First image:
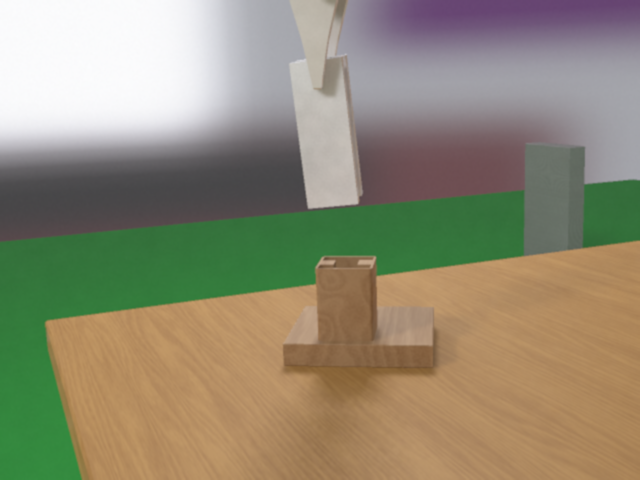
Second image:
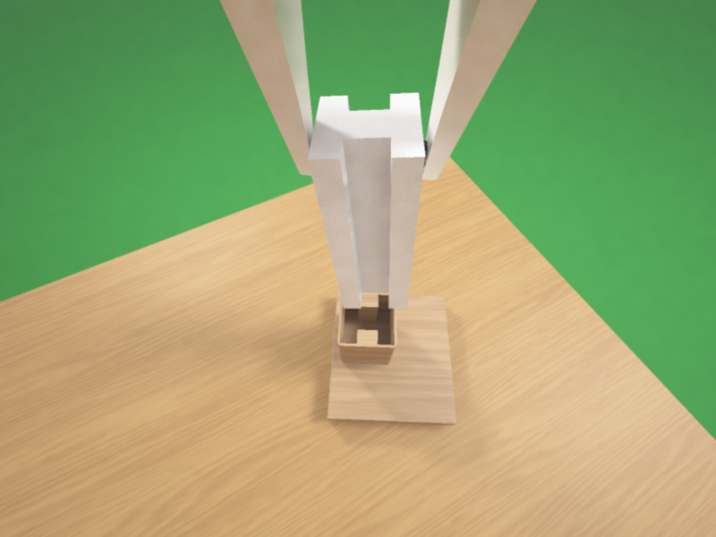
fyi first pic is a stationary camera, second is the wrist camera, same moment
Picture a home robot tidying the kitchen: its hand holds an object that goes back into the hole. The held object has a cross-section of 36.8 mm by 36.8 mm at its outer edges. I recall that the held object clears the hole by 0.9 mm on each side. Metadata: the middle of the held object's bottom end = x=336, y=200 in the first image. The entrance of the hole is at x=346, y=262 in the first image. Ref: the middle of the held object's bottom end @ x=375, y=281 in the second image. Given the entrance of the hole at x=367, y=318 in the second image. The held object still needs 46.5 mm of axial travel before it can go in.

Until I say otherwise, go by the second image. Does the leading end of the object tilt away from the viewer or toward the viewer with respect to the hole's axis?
Toward

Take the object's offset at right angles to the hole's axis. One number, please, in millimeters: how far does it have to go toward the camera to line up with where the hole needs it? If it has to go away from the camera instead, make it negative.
+7.1 mm

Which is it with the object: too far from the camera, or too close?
Too far from the camera, 7.1 mm.

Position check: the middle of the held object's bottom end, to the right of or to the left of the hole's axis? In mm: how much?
Right, 2.8 mm

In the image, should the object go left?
Yes
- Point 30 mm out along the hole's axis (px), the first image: x=345, y=223
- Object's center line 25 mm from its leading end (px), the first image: x=331, y=167
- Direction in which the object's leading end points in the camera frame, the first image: [0.12, 0.96, 0.25]
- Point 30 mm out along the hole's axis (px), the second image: x=369, y=302
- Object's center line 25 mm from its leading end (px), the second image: x=374, y=257
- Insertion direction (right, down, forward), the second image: [-0.01, 0.48, 0.88]
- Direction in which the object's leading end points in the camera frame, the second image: [0.06, 0.55, 0.83]
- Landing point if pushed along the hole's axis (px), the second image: x=372, y=309
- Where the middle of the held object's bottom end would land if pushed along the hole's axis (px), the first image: x=337, y=261
